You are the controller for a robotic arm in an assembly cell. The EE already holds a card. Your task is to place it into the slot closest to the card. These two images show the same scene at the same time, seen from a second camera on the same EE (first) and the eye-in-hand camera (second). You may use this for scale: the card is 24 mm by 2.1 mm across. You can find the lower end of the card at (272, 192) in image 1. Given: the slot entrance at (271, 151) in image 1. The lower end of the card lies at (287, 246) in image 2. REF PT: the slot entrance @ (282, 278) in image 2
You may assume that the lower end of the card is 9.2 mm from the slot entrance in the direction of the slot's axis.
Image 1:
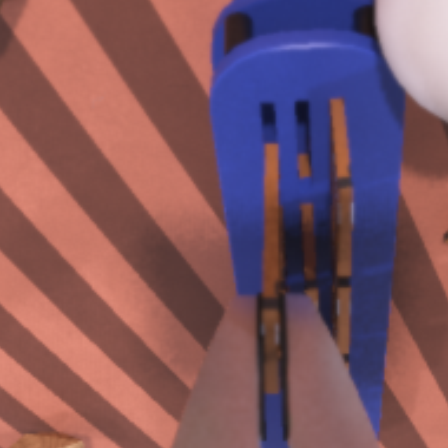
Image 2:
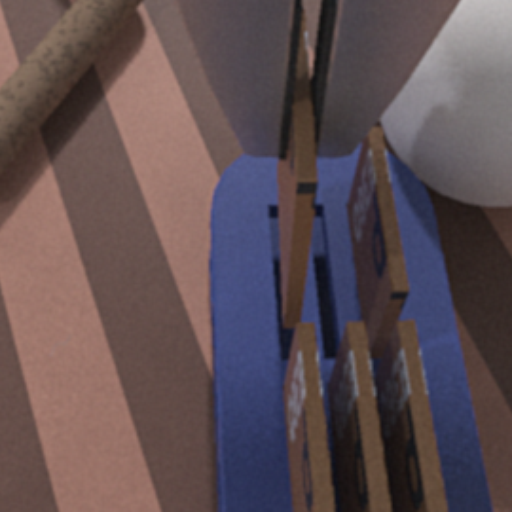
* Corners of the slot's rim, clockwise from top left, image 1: (259, 102), (274, 102), (281, 194), (268, 194)
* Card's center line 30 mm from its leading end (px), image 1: (271, 344)
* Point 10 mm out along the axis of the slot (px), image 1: (272, 195)
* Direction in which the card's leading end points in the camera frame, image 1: [0.00, -0.65, 0.76]
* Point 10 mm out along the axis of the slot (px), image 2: (288, 242)
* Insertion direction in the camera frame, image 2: [-0.01, 0.58, 0.81]
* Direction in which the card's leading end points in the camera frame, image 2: [0.02, 0.61, 0.79]
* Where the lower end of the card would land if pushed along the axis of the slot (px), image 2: (282, 279)
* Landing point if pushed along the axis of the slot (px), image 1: (271, 151)

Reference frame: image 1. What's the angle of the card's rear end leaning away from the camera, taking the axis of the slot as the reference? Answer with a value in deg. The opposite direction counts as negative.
-2

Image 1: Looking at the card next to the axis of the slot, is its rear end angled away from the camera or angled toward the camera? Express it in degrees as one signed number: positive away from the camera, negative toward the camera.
-2

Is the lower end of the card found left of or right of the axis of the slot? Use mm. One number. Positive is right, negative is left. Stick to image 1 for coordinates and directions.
0.0

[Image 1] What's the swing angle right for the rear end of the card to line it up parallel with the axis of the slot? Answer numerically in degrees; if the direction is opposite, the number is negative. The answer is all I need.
+2

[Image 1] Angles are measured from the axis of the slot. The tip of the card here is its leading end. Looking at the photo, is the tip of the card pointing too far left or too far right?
It's pointing too far right.

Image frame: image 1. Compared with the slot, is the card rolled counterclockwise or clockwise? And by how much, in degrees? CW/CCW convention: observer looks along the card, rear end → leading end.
Clockwise, 2°

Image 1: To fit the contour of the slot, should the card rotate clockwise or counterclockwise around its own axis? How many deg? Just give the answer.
Counterclockwise, 2°

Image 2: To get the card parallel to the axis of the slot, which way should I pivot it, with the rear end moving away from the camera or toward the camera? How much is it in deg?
Toward, 1°

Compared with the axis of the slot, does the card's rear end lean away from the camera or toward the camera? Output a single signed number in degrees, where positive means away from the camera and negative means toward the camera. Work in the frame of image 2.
+1
